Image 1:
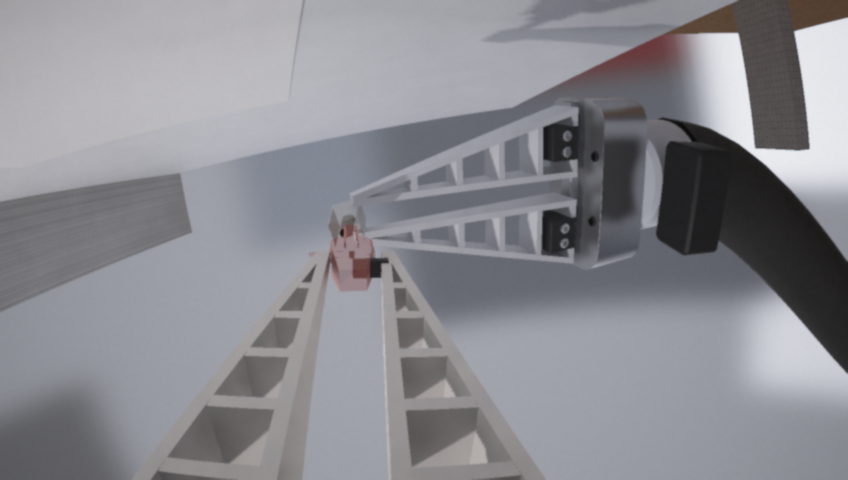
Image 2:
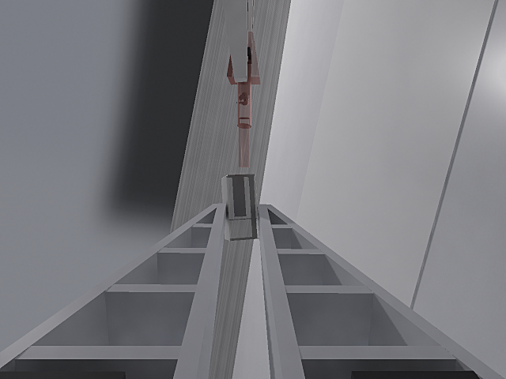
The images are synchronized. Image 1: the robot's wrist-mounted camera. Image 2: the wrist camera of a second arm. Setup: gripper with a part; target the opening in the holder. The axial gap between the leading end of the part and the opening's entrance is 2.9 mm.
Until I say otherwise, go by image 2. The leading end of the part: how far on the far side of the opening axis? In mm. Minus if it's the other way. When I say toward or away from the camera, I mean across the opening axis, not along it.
-2
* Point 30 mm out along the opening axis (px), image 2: [233, 98]
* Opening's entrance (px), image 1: [346, 232]
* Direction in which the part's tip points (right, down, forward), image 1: [-0.16, -0.33, 0.93]
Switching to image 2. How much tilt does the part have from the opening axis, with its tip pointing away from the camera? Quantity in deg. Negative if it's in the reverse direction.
4
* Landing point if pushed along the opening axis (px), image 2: [244, 175]
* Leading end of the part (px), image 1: [350, 229]
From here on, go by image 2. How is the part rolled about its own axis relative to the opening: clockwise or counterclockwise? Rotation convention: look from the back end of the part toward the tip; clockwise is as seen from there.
Clockwise
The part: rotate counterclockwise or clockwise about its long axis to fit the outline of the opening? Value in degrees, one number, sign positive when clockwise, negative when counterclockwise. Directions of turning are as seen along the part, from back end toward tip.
-17
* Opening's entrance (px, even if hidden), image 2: [237, 175]
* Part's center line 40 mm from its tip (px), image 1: [352, 268]
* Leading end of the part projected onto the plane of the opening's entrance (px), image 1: [351, 226]
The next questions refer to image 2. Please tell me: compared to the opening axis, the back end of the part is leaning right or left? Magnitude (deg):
Right, 3 degrees
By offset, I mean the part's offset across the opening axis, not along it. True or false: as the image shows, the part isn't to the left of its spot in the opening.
True
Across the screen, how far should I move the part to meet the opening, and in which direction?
3 mm to the left
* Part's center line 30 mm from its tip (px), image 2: [244, 87]
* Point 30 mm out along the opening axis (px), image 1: [341, 265]
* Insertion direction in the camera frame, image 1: [-0.09, -0.39, 0.92]
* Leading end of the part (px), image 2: [244, 167]
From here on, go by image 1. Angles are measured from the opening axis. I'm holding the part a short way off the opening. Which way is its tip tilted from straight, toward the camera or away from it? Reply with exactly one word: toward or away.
away
